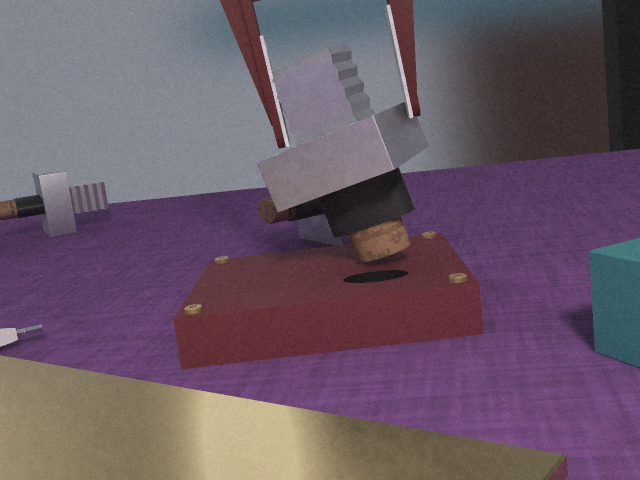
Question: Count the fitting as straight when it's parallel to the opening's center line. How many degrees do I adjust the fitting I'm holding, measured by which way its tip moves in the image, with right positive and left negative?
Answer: -15°
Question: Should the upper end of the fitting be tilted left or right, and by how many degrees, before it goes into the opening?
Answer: Right, 15 degrees
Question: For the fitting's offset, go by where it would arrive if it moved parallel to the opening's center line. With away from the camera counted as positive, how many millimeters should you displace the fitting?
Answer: -15.9 mm
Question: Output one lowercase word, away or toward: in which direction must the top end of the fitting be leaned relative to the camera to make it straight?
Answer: toward
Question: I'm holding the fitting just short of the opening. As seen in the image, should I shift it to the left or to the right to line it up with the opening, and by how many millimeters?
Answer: To the left, 4.3 mm
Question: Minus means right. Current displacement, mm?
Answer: -4.3 mm
